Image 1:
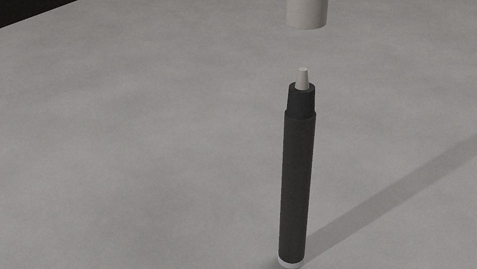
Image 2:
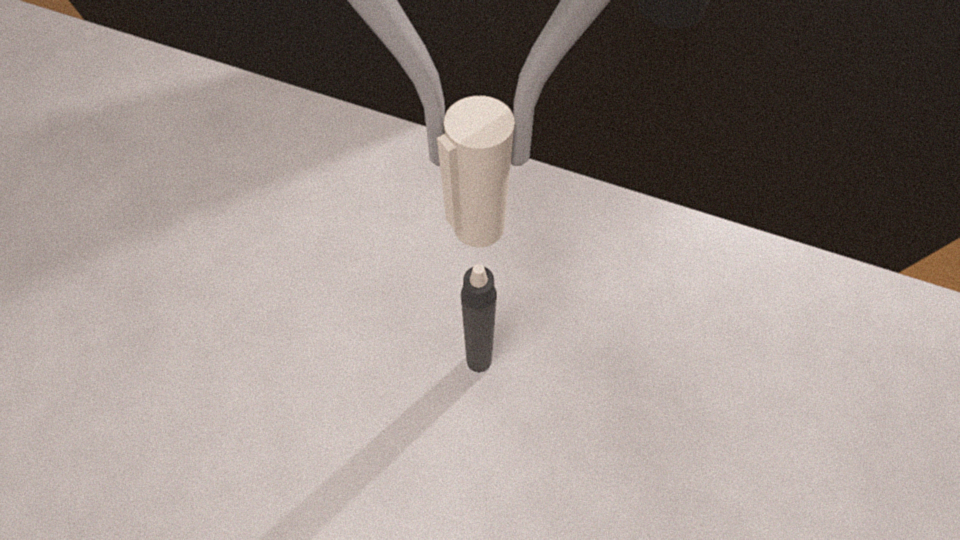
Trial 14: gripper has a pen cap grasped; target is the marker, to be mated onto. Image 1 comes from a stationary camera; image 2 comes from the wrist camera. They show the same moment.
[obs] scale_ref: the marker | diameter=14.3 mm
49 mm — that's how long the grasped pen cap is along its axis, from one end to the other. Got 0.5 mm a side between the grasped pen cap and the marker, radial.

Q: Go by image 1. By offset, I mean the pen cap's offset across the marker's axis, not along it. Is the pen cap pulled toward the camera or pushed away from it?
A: pulled
